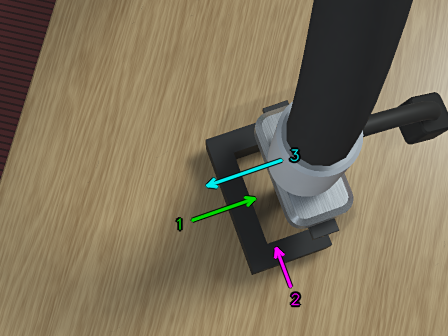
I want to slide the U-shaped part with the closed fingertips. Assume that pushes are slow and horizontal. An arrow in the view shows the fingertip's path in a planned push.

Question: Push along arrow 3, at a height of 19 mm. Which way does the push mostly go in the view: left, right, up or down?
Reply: left

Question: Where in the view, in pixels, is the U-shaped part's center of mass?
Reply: (256, 198)

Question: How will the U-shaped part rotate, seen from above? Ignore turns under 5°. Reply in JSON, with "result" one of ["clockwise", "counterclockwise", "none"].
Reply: {"result": "counterclockwise"}
